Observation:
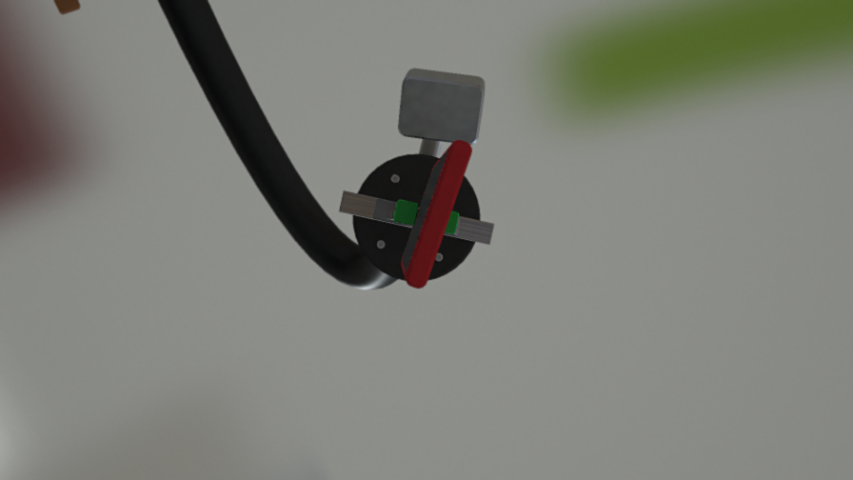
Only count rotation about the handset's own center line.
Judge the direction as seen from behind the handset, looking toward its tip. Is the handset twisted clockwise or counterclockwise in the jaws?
counterclockwise
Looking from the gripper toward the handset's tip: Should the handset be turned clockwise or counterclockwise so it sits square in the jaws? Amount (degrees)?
6.8° clockwise
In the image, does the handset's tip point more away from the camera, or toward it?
toward
